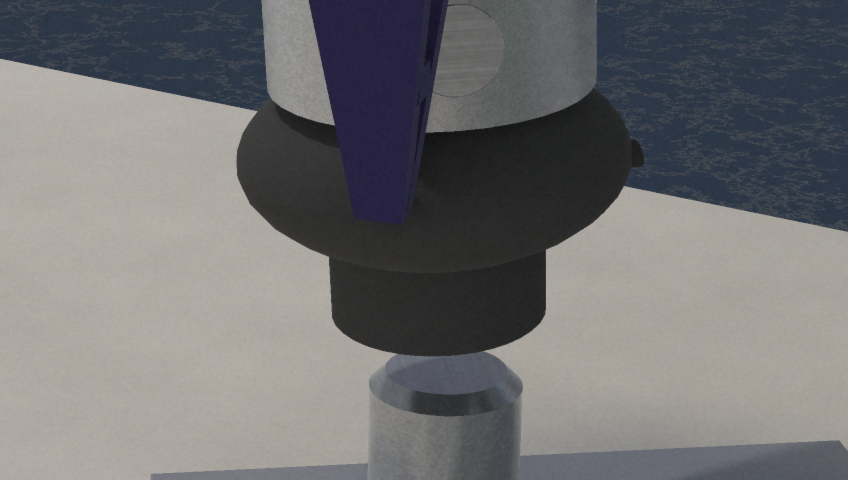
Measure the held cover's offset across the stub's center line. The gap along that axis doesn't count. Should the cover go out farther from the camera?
Yes
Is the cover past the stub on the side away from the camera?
No
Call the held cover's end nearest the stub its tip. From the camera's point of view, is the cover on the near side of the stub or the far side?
The near side.
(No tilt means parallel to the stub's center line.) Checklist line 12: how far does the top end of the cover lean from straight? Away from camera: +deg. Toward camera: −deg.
-3°
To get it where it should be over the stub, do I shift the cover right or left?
right
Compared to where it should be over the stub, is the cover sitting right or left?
left
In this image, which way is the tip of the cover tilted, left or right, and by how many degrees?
Right, 3 degrees
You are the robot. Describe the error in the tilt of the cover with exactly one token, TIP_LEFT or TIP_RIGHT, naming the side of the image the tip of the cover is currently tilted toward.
TIP_RIGHT
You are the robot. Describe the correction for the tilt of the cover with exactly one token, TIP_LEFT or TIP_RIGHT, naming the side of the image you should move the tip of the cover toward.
TIP_LEFT
